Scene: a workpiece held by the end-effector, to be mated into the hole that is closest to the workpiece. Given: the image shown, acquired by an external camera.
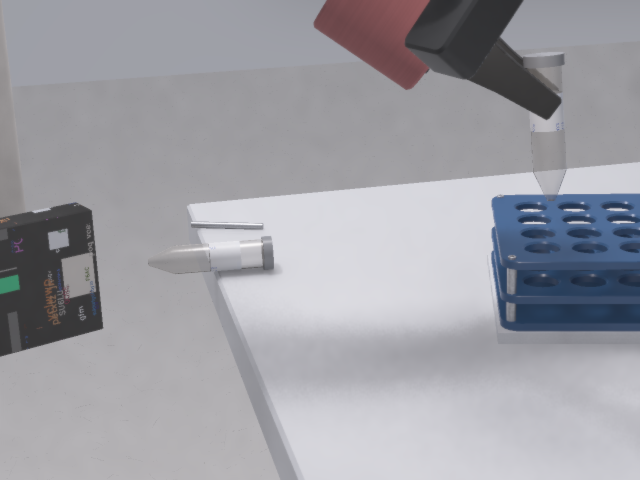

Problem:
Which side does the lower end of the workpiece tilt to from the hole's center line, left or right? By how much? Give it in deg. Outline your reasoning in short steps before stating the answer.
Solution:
Lower end at x=551, y=200
50 mm back along its center line: x=546, y=106
If it were straight, that would be at x=553, y=107
The difference has a component of 7.3 px left
At about 1.97 px/mm, that's 7.3 / 1.97 = 3.7 mm
Its top leans asin(3.7 / 50) = 4° that way, so its lower end points right
Answer: right, 4°

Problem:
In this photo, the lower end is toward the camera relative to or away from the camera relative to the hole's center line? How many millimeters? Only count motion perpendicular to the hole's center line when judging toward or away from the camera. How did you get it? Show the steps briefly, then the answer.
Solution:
Lower end at x=551, y=200, hole at x=542, y=247
Gap along the axis ≈ 24.4 mm
Pushed straight in, it lands at x=550, y=244
Its miss has a component of 3.3 px away from the camera
Scale that way ≈ 0.6 px/mm
Offset = 3.3 / 0.6 = 5.5 mm
Answer: away, 5.5 mm

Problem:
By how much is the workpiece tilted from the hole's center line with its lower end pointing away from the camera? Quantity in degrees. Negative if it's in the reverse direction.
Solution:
-4

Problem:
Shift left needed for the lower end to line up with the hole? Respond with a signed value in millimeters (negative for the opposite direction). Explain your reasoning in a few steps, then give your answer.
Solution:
Lower end at x=551, y=200, hole at x=542, y=247
Gap along the axis ≈ 24.4 mm
Pushed straight in, it lands at x=550, y=244
Its miss has a component of 8.0 px right
Scale that way ≈ 1.91 px/mm
Offset = 8.0 / 1.91 = 4.2 mm
Answer: 4.2
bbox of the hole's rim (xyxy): [524, 241, 559, 252]
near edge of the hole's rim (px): x=541, y=253
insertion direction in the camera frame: [0.03, 0.95, 0.32]
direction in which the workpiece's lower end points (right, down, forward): [0.09, 0.97, 0.23]
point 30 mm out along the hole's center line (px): x=543, y=192
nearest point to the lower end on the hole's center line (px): x=543, y=203
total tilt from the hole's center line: 6°
